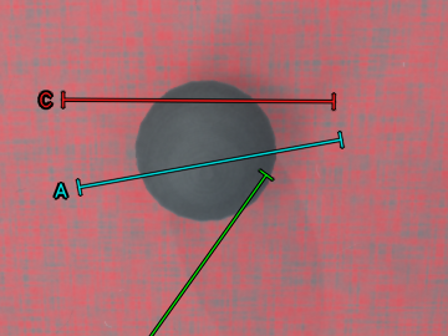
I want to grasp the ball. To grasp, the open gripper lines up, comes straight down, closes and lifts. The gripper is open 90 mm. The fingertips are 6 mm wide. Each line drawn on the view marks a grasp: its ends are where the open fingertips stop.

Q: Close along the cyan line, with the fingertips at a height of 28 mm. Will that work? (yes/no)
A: yes
